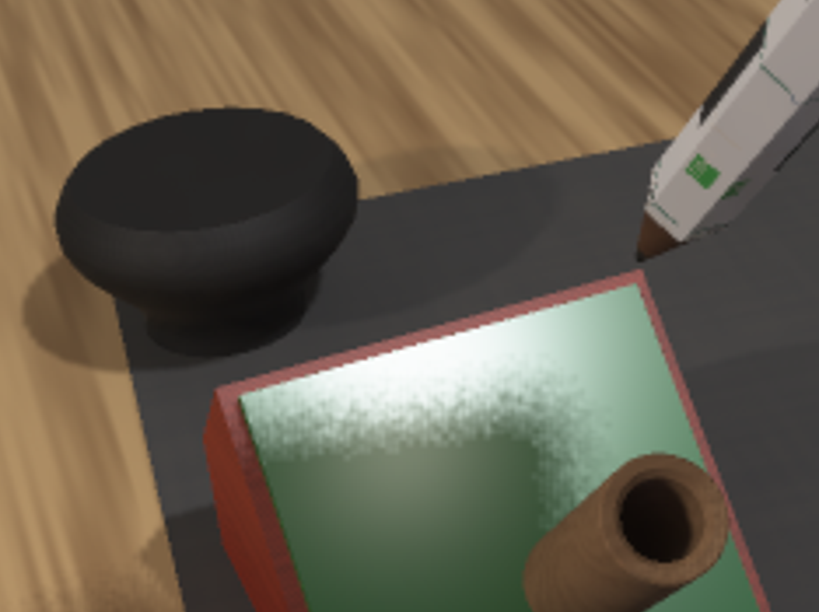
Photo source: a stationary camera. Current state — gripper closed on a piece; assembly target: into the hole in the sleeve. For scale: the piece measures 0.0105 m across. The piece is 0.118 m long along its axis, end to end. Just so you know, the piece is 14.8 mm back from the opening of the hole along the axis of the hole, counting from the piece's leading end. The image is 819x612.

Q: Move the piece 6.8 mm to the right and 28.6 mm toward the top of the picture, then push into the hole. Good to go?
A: Not yet. That move goes the wrong way. Shift the piece 6.8 mm to the right and 28.6 mm toward the bottom of the picture. Then push it straight in.

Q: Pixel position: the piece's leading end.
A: (639, 258)

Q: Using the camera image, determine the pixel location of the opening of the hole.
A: (664, 518)

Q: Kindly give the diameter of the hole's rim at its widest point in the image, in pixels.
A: 88

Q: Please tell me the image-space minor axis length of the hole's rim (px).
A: 81

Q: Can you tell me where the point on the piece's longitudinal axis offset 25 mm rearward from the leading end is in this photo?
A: (706, 177)

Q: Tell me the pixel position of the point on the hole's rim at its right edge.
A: (707, 519)

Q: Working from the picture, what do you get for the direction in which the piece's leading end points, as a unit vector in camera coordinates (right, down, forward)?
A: [-0.18, 0.24, 0.95]

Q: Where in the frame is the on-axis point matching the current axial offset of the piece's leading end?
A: (701, 489)

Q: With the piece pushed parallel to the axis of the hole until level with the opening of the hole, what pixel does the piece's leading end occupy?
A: (606, 299)
